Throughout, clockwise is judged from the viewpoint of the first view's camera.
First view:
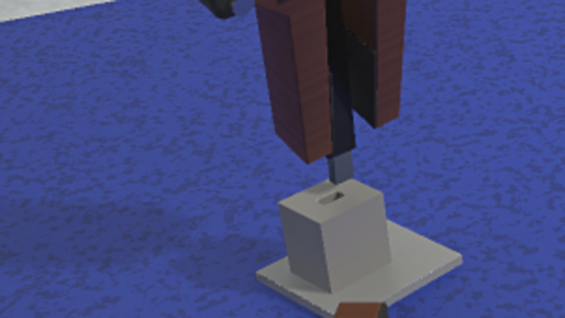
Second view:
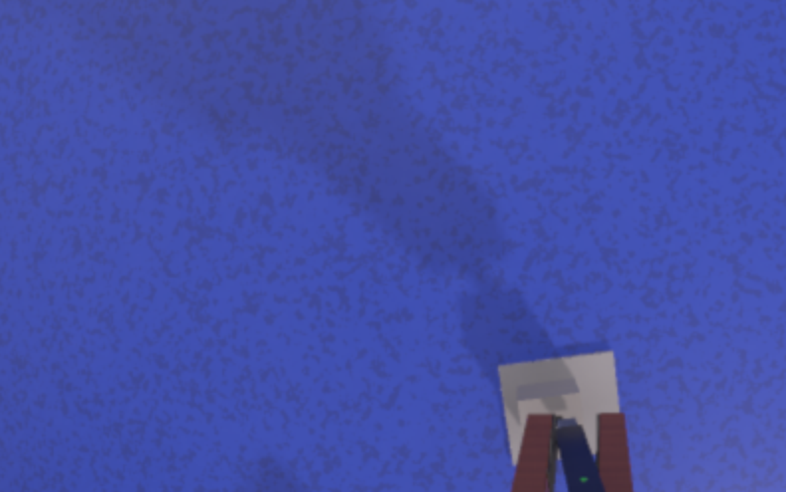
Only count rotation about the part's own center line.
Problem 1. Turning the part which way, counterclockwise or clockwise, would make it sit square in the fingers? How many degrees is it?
Clockwise, 5°
